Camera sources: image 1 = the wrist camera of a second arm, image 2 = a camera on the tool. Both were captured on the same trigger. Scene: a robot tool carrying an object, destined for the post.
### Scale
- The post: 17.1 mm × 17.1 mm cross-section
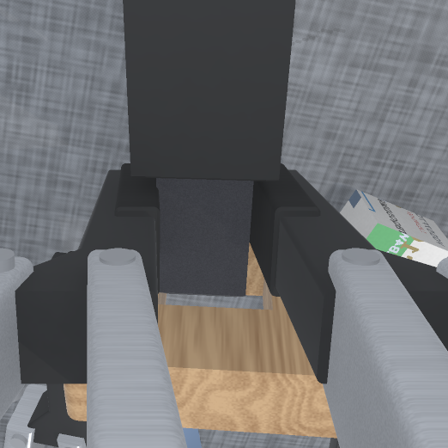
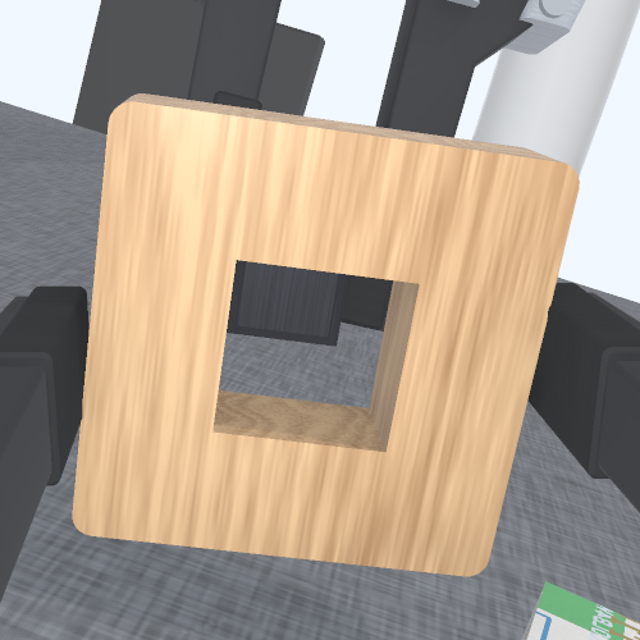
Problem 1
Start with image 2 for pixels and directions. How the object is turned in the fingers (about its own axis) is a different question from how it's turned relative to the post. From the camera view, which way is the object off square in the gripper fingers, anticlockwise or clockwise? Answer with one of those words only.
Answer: clockwise
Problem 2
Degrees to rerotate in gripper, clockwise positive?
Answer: -8°
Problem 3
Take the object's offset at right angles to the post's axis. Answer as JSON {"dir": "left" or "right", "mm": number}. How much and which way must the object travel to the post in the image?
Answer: {"dir": "left", "mm": 1}
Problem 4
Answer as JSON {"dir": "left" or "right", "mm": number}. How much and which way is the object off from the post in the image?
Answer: {"dir": "right", "mm": 1}
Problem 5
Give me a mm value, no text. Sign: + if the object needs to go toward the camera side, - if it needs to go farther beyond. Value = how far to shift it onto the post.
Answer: 5
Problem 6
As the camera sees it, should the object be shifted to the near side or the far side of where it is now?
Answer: the near side
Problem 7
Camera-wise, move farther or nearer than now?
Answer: Nearer
